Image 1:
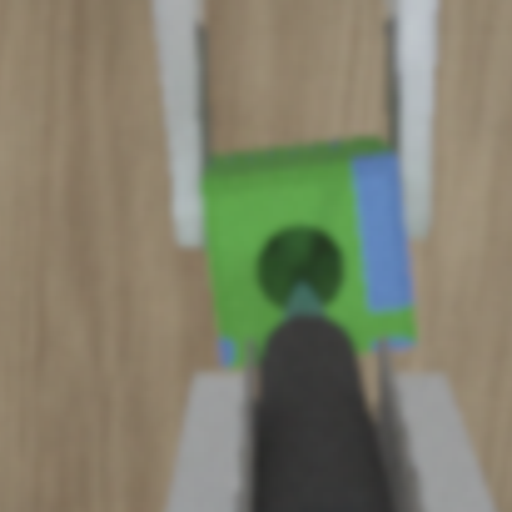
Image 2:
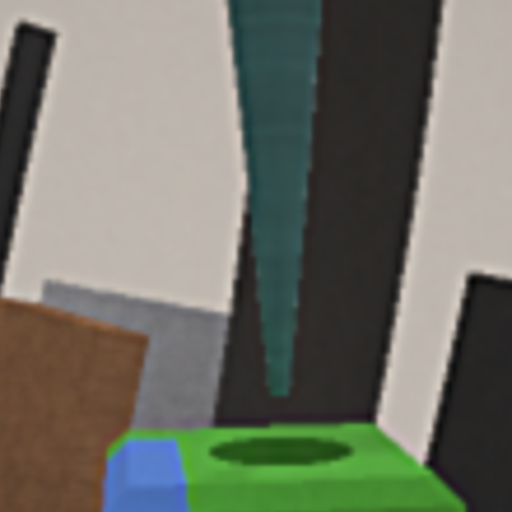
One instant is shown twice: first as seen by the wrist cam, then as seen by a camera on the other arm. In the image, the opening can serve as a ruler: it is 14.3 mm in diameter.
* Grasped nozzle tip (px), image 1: (302,289)
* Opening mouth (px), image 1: (300,269)
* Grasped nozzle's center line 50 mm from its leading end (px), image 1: (310,380)
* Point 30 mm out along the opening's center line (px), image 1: (305,313)
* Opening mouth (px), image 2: (281,450)
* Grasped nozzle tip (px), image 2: (279,394)
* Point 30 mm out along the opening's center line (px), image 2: (277,142)
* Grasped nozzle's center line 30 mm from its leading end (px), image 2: (275,90)
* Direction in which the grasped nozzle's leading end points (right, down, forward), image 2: [0.02, 0.98, 0.17]
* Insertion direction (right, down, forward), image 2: [0.02, 0.98, 0.17]
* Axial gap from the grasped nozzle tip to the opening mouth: 5.3 mm
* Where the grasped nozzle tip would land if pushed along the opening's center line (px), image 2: (279,446)
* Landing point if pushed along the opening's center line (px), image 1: (301,281)
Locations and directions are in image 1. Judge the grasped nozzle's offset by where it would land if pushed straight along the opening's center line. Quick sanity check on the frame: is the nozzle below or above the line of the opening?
Below
